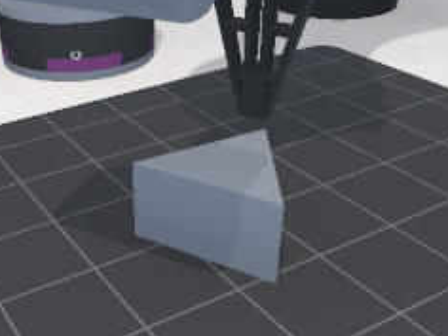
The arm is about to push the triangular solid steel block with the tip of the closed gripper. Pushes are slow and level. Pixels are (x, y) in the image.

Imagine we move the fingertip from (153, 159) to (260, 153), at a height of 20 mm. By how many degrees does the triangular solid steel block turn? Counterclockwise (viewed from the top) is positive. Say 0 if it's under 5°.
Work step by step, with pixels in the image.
In the image, it goes mostly right.
The center of mass is at (224, 200). Projected to the push's height, it's at (225, 183).
The push's line passes above the center of mass.
Pushing right, above the center of mass, turns it clockwise.
Answer: -17
